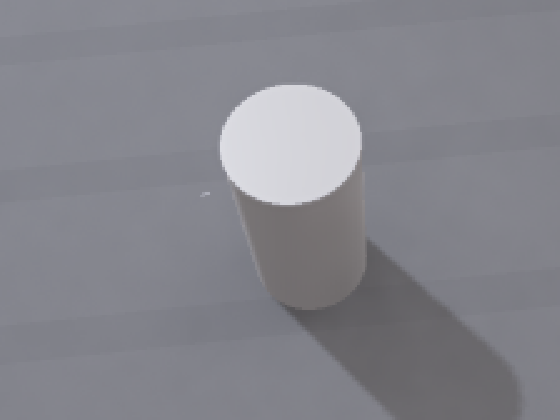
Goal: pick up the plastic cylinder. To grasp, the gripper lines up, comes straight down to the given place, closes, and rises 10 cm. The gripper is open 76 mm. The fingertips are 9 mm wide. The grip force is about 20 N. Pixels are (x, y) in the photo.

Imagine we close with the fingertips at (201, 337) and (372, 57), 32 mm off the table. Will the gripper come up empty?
No
